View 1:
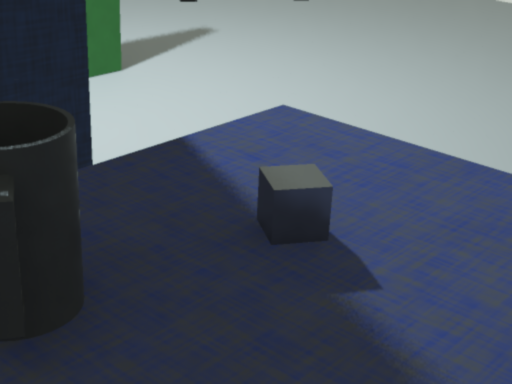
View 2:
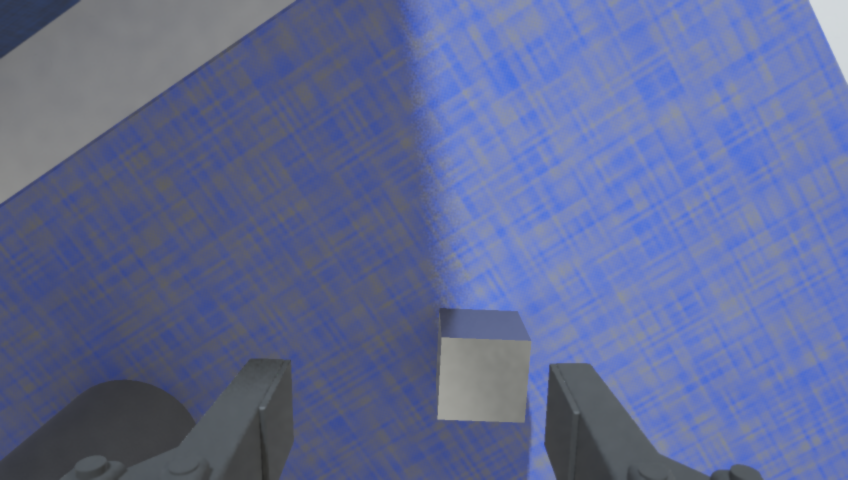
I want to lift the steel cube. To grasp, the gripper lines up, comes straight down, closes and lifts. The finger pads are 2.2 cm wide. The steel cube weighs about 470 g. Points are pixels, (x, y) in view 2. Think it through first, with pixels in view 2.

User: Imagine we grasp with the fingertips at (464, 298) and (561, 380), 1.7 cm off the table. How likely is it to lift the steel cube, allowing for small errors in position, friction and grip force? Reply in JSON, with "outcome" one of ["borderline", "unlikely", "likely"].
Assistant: Way in: clear.
The fingers overlap it by 2.2 cm from their tips.
They meet a corner or a slope.
That's too steep for friction to hold.
Answer: {"outcome": "unlikely"}
